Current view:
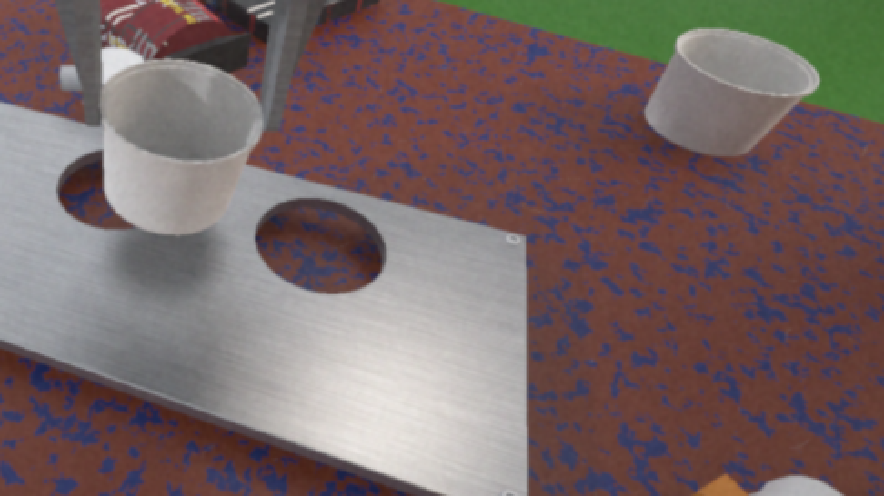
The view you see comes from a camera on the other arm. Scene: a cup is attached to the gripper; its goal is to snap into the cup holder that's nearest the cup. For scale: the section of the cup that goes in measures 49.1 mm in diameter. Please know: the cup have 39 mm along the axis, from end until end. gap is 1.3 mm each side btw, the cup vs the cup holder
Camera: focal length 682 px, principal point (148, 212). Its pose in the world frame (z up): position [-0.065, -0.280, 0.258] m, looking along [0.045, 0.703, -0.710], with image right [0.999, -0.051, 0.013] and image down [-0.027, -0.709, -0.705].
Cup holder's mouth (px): (117, 186)
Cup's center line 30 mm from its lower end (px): (178, 127)
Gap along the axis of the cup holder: 18.4 mm
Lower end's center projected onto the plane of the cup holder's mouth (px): (165, 220)
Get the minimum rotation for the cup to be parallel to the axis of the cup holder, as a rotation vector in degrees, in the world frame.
[-1, -6, 0]
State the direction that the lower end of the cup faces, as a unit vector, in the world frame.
[-0.10, 0.02, -0.99]
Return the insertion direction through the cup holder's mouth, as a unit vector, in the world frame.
[0.00, 0.00, -1.00]
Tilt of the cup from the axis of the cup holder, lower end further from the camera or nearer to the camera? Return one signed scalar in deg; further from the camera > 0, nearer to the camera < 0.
0.9
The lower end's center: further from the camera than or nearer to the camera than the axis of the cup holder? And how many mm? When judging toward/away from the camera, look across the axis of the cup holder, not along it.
Nearer, 20.3 mm
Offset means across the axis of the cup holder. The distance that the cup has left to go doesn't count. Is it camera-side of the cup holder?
Yes.
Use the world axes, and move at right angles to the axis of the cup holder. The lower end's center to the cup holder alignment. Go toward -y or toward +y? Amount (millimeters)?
+y, 21.3 mm
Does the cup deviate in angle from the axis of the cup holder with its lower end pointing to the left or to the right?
Left
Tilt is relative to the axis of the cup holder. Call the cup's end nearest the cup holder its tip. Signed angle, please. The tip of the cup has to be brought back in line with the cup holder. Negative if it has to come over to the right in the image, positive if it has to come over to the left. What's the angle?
-5.7°
